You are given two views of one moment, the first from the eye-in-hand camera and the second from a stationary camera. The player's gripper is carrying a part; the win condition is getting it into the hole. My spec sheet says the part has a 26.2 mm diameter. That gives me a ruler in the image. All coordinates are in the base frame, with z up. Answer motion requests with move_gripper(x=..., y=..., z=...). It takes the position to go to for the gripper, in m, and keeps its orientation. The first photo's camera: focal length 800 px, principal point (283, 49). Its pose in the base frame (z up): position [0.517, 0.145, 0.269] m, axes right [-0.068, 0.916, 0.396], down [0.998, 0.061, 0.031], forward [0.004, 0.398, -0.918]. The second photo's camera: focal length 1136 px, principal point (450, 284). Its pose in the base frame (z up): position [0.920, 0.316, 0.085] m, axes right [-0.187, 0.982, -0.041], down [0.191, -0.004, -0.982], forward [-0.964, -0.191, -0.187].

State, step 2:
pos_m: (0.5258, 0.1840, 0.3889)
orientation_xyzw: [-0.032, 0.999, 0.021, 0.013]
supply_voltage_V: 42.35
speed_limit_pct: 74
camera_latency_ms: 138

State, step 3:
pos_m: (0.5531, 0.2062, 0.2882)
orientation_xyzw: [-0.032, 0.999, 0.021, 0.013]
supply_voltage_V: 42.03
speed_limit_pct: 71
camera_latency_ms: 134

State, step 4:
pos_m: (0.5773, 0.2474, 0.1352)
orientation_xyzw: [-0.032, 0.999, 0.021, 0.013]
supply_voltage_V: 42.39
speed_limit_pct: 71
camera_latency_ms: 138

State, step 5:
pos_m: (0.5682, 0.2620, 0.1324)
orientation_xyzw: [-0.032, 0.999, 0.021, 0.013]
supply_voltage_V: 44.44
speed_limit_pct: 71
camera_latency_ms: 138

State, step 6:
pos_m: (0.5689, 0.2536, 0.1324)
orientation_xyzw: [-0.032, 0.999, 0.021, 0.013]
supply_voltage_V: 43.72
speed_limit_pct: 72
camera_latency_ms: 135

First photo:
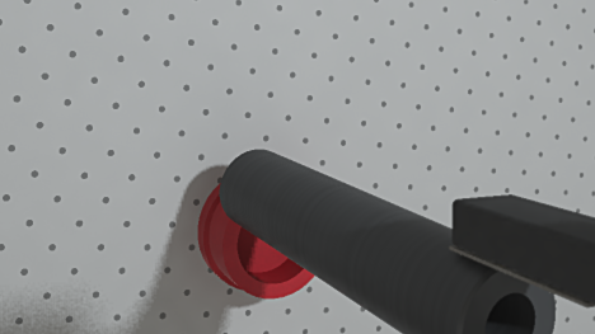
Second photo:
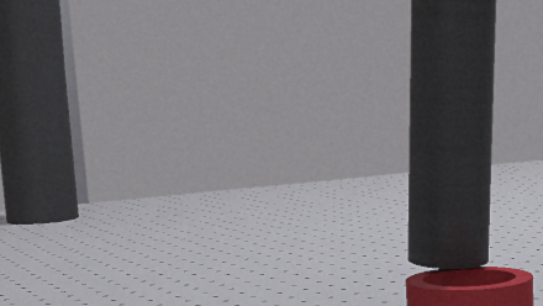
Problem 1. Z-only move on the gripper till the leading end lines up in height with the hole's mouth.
move_gripper(x=0.5689, y=0.2536, z=0.1300)
